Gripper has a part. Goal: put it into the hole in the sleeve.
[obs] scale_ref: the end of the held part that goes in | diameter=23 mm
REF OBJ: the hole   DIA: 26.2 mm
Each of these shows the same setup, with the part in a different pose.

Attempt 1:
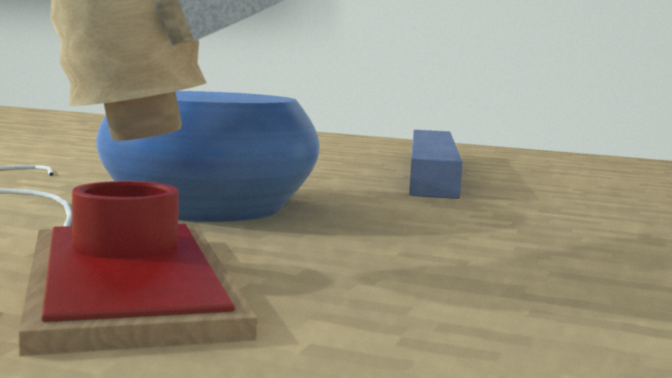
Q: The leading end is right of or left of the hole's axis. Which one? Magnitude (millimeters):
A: Right, 6.6 mm

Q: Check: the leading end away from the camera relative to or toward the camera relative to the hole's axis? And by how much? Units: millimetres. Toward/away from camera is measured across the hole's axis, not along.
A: Away, 5.5 mm

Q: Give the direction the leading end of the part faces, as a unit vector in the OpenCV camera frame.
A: [0.15, 0.97, 0.21]

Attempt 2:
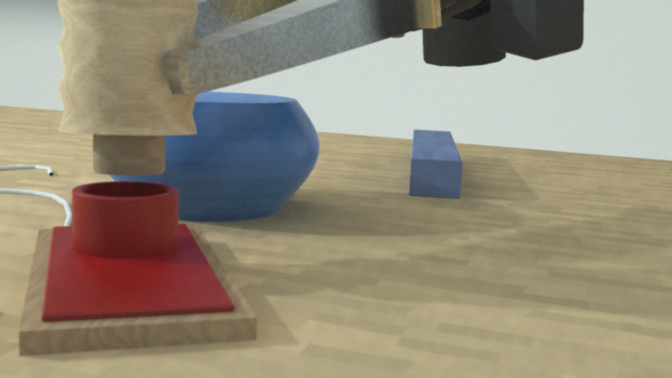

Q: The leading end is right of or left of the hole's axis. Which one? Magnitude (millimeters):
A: Right, 1.1 mm

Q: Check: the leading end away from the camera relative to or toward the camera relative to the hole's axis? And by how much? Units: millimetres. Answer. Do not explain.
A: Away, 7.4 mm

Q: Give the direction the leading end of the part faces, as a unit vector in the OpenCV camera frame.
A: [-0.03, 0.99, 0.11]

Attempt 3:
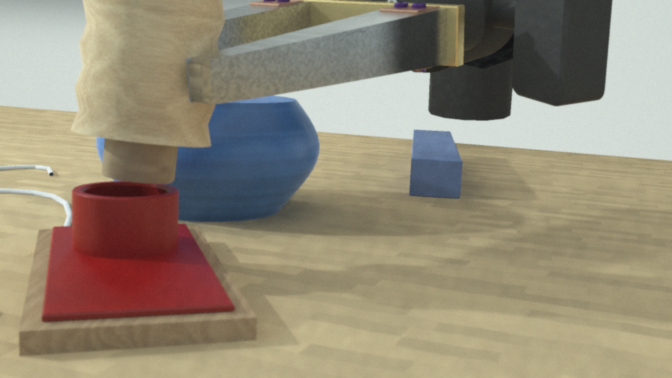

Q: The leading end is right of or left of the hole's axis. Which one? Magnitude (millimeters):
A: Right, 3.7 mm

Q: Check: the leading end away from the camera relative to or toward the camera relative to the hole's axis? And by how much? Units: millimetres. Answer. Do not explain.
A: Away, 0.6 mm

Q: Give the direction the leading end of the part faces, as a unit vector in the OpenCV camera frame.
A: [-0.13, 0.99, 0.11]

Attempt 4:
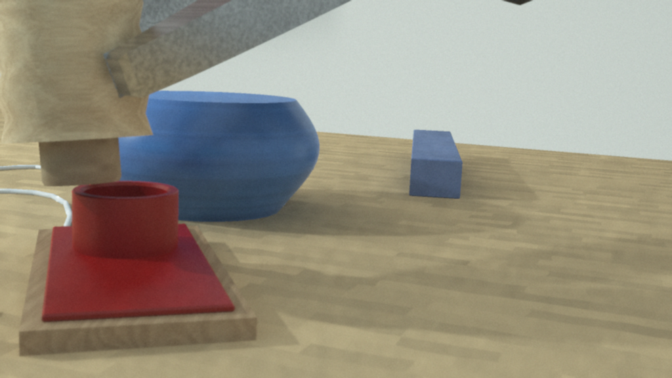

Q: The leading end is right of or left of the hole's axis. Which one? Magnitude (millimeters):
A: Left, 13.0 mm

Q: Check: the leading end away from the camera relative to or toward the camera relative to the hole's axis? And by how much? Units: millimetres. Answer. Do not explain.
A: Toward, 11.2 mm

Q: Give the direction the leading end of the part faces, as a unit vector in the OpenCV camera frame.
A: [0.05, 0.99, 0.09]

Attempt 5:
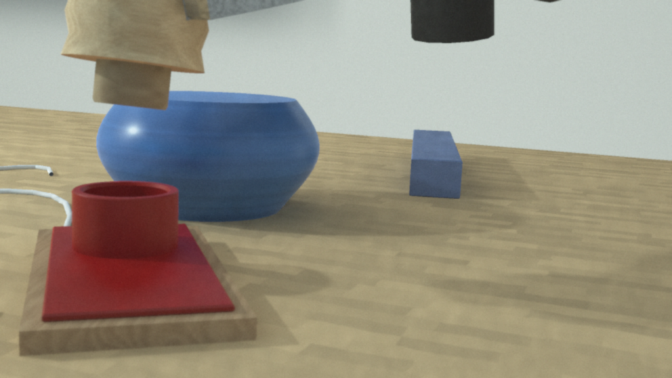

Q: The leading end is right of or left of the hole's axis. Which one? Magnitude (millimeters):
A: Right, 1.2 mm

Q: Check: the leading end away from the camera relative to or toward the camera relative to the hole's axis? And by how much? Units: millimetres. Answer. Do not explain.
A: Toward, 1.5 mm

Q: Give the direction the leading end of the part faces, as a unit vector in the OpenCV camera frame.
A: [-0.12, 0.99, 0.07]

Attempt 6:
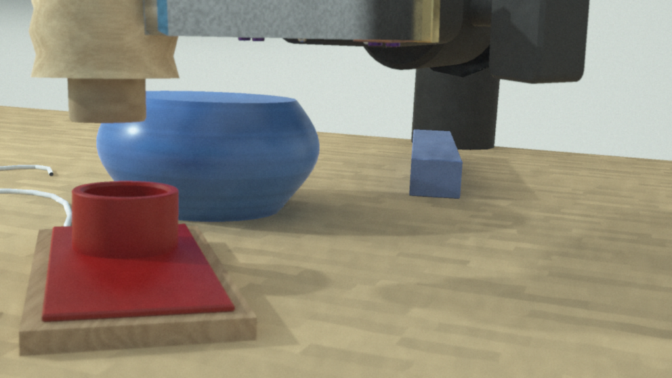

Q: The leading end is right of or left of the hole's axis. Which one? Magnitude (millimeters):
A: Left, 5.4 mm

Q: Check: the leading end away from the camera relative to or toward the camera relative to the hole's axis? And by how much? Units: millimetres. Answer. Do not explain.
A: Toward, 5.5 mm

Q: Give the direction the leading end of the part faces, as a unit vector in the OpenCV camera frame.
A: [-0.01, 0.99, 0.15]
